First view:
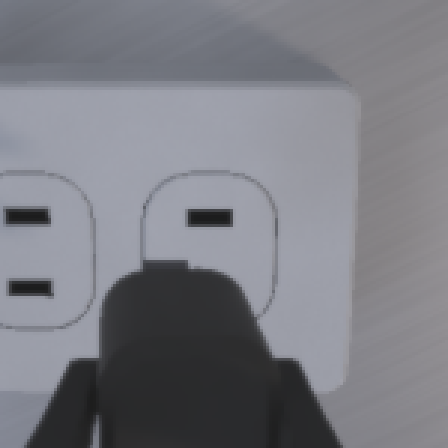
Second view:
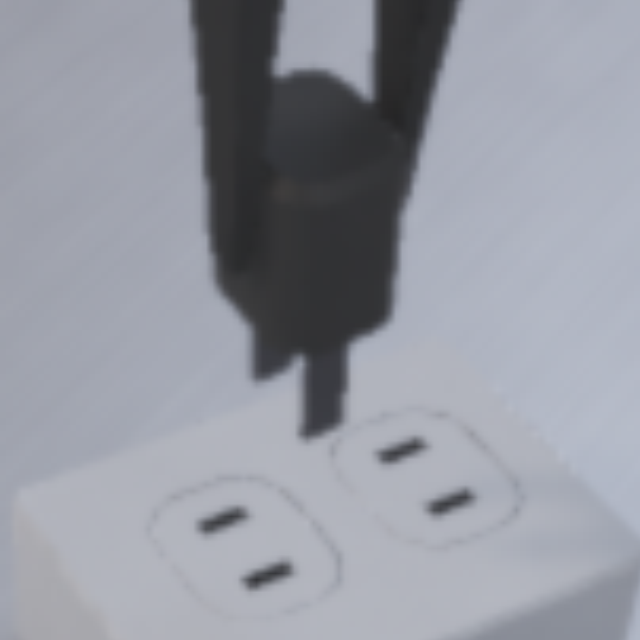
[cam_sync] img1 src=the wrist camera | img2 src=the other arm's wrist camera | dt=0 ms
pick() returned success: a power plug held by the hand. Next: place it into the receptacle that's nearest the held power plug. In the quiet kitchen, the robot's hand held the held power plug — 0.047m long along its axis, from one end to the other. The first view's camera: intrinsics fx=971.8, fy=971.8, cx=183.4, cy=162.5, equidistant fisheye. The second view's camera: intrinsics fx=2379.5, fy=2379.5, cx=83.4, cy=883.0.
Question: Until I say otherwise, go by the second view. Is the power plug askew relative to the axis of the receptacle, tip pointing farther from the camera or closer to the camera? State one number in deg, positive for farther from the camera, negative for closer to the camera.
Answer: +5
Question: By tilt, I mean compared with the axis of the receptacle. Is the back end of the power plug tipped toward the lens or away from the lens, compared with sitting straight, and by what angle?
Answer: Toward the lens, 5°
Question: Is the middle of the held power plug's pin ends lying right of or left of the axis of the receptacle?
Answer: Right
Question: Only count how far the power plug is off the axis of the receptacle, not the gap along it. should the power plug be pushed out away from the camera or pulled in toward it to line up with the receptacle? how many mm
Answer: pulled in toward the camera, 4 mm
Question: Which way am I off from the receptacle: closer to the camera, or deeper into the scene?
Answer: Deeper into the scene.
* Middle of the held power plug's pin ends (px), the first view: (165, 305)
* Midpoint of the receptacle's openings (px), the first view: (209, 253)
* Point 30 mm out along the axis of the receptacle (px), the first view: (214, 318)
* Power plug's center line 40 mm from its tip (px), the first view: (186, 419)
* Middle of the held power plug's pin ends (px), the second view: (297, 403)
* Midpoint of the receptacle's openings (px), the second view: (245, 547)
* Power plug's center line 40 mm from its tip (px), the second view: (308, 169)
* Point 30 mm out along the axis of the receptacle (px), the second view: (258, 384)
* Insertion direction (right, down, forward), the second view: [0.00, 0.61, 0.79]
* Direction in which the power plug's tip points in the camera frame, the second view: [0.04, 0.55, 0.84]
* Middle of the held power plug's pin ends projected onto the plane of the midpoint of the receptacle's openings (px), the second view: (285, 528)
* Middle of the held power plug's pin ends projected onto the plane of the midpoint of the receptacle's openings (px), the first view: (168, 256)
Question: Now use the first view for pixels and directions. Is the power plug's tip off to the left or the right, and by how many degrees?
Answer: The left, 4°
